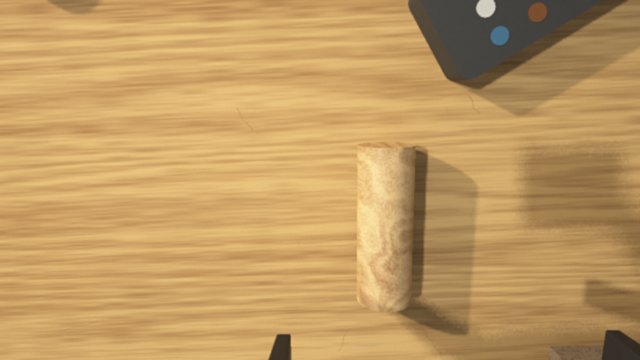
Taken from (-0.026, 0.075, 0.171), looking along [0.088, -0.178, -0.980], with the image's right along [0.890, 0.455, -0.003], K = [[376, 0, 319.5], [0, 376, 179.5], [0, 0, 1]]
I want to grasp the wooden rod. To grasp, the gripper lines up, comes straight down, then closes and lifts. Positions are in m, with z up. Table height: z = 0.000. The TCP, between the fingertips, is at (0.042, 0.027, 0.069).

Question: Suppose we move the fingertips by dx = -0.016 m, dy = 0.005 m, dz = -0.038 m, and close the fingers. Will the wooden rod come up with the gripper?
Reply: No.

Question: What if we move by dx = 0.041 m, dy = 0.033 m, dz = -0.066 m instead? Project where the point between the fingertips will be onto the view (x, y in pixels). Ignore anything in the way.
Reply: (512, 239)
